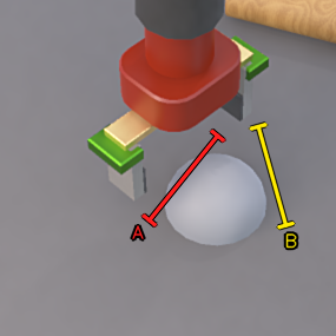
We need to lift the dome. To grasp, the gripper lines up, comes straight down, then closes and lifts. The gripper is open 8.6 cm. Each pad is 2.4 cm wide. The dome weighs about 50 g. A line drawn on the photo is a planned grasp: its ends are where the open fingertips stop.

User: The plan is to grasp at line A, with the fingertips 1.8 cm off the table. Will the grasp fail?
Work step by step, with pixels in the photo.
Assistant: Open fingertips: (149, 220) and (217, 135)
Way in: clear.
The fingers overlap it by 1.4 cm from their tips.
They meet a corner or a slope.
That's too steep for friction to hold.
Answer: Yes
